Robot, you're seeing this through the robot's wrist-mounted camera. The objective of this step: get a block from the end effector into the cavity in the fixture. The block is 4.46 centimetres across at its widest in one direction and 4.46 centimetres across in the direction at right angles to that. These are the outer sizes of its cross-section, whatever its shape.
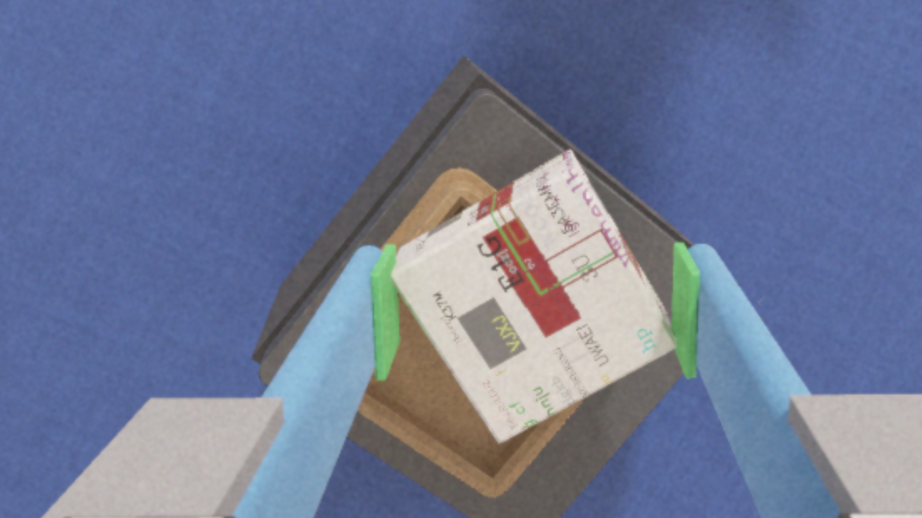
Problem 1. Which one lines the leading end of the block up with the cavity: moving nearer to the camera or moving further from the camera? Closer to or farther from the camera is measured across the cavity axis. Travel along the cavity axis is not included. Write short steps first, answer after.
Leading end at x=534, y=279, cavity at x=478, y=350
Gap along the axis ≈ 5.0 mm
Pushed straight in, it lands at x=531, y=272
Its miss has a component of 57.4 px nearer to the camera
Scale that way ≈ 3.96 px/mm
Offset = 57.4 / 3.96 = 14.5 mm
So: Further
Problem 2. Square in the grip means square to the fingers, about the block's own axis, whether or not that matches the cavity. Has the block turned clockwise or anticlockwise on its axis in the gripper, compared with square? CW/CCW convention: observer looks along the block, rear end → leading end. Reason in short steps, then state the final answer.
Across its leading end, its midline runs from x=456, y=323 to x=615, y=233
Square in the fingers, that would run from x=442, y=279 to x=627, y=278
So it's rolled about 30° anticlockwise
So: Anticlockwise
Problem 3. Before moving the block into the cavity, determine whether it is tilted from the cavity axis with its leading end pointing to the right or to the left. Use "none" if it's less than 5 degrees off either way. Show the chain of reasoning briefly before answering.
Leading end at x=534, y=279
20 mm back along its center line: x=535, y=309
If it were straight, that would be at x=548, y=309
The difference has a component of 13.0 px to the left
At about 4.79 px/mm, that's 13.0 / 4.79 = 2.7 mm
Its rear end leans asin(2.7 / 20) = 8° that way, so its leading end points to the right
So: Right
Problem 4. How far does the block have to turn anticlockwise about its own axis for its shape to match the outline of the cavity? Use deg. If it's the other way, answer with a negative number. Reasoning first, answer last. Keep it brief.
Across its leading end, its midline runs from x=456, y=323 to x=615, y=233
Matched to the cavity, that would run from x=476, y=345 to x=595, y=209
So it's rolled about 20° clockwise
So: 20
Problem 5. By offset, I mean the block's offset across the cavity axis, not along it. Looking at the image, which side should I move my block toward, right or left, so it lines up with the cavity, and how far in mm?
Left, 17.5 mm
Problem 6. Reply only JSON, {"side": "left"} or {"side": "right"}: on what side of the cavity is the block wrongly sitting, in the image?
{"side": "right"}
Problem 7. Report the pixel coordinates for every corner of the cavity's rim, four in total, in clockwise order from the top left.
x=462, y=206, x=623, y=329, x=493, y=482, x=328, y=371
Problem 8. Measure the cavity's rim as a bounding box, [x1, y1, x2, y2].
[328, 206, 623, 482]
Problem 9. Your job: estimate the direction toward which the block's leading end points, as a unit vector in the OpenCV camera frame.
[0.00, -0.23, 0.97]
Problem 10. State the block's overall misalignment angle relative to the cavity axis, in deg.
8
